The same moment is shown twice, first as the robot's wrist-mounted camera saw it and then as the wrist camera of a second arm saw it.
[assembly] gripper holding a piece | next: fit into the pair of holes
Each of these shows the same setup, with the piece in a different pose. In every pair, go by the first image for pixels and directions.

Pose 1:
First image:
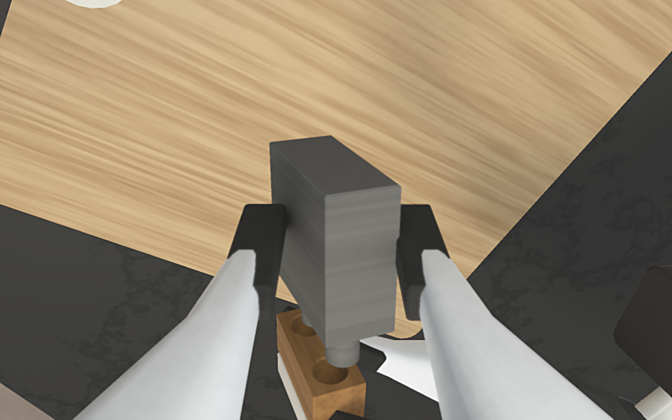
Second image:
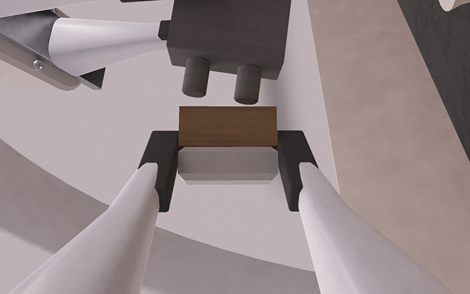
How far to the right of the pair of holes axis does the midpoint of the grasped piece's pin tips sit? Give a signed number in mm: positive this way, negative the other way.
2.7
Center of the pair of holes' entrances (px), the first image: [318, 346]
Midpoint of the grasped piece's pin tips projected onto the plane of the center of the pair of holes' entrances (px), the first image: [328, 351]

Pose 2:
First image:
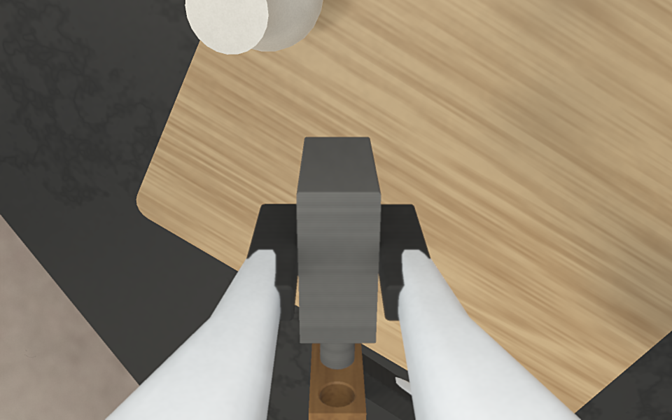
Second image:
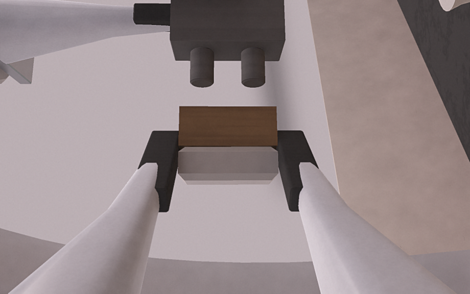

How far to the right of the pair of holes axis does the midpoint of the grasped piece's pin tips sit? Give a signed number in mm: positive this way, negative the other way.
0.0
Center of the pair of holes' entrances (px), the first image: [336, 371]
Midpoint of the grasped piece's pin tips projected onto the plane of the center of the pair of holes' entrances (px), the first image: [336, 371]

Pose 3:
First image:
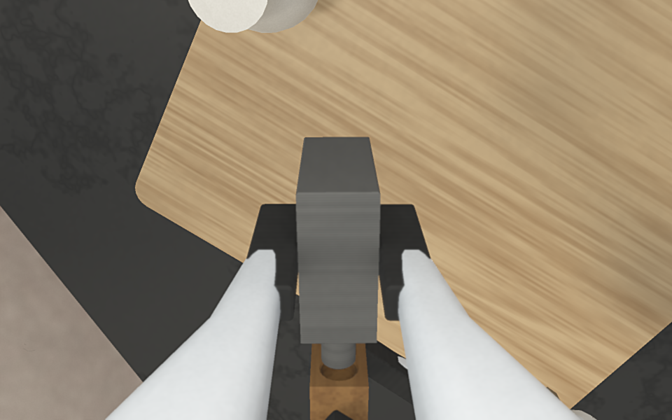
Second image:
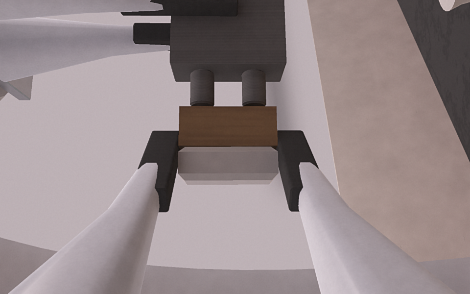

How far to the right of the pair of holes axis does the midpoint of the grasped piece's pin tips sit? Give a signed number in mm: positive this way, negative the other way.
-0.1
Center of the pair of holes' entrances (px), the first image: [338, 346]
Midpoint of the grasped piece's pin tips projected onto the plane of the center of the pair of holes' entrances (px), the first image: [338, 345]
